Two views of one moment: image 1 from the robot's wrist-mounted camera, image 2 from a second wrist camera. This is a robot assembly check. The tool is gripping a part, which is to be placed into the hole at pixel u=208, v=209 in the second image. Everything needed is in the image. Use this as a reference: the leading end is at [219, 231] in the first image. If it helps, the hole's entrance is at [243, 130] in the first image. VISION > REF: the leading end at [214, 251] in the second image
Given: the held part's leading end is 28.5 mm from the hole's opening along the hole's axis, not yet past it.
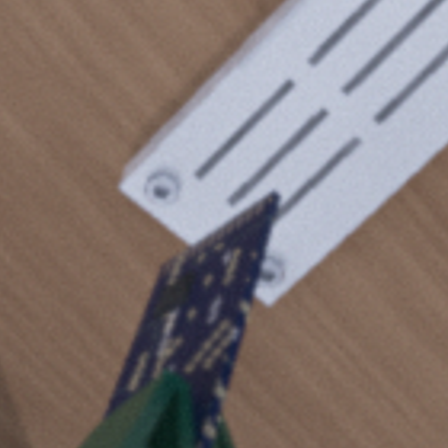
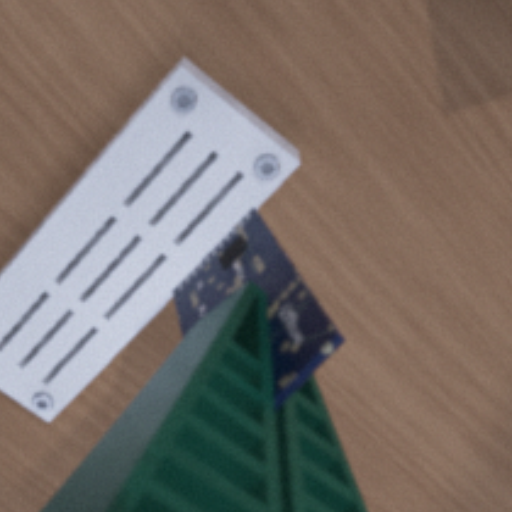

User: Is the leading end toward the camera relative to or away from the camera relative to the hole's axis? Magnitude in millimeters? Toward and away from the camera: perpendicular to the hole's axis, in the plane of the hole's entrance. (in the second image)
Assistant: toward, 4 mm
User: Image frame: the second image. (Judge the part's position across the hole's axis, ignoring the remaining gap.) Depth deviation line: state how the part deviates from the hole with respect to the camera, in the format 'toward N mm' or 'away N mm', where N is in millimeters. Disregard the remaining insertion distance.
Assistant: toward 4 mm
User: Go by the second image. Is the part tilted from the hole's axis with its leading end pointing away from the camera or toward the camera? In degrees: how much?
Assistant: away, 10.7°
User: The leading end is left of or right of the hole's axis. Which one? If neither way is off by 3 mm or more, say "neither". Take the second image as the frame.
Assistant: neither
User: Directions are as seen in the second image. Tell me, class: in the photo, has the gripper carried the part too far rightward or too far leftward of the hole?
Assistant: It has carried it too far rightward.
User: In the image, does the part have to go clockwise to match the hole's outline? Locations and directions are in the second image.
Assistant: No.
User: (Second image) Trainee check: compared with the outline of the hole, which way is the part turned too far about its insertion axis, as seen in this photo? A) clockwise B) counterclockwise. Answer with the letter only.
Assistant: A
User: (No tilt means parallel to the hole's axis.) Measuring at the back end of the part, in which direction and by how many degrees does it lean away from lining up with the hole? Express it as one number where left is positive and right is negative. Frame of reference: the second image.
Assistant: -7.9°
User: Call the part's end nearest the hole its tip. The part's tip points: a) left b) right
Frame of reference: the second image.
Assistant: a
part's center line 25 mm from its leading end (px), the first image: [180, 347]
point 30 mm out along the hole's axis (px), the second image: [202, 270]
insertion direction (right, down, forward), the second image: [-0.05, -0.25, 0.97]
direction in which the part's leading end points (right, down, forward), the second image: [-0.21, -0.08, 0.98]
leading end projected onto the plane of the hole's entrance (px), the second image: [218, 195]
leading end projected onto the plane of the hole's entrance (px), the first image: [228, 149]
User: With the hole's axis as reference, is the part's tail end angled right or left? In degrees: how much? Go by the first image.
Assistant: left, 8.2°
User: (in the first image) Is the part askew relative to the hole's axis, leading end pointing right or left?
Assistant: right
